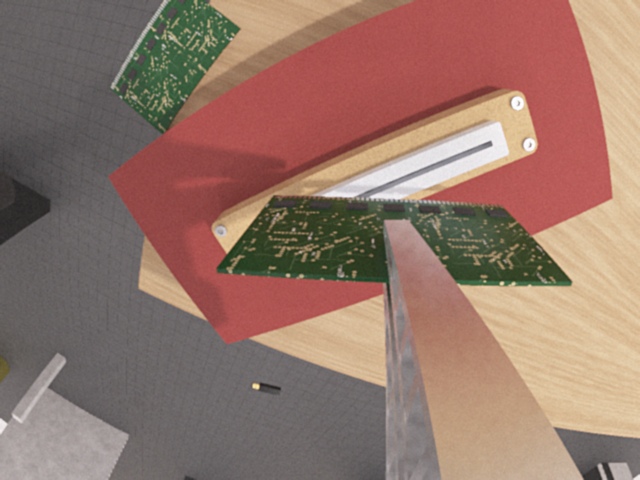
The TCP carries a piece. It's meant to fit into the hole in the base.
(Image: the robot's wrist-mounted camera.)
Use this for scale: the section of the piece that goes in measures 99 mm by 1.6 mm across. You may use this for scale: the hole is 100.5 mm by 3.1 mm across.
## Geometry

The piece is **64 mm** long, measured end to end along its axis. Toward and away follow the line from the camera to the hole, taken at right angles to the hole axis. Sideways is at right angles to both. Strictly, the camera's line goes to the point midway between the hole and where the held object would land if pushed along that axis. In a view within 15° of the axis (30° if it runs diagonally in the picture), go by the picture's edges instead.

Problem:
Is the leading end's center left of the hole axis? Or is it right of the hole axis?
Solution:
left
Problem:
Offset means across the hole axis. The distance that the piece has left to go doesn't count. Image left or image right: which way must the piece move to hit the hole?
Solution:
Image right
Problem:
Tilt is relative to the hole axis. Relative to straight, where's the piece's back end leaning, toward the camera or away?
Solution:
It's leaning toward the camera.
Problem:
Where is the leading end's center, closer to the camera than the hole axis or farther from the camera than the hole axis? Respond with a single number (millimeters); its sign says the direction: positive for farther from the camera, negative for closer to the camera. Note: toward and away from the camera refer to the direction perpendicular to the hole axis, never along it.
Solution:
2.2
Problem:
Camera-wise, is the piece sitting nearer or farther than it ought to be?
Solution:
farther
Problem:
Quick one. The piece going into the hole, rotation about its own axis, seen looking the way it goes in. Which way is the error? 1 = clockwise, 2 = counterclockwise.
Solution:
1
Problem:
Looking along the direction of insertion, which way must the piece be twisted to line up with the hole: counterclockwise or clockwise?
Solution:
counterclockwise
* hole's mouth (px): (392, 183)
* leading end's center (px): (390, 200)
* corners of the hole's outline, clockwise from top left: (295, 221), (489, 140), (491, 147), (298, 227)
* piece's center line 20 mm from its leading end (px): (393, 217)
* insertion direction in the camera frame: [0.09, -0.46, 0.88]
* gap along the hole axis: 12.9 mm
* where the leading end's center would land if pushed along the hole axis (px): (387, 190)
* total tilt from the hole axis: 3.2°
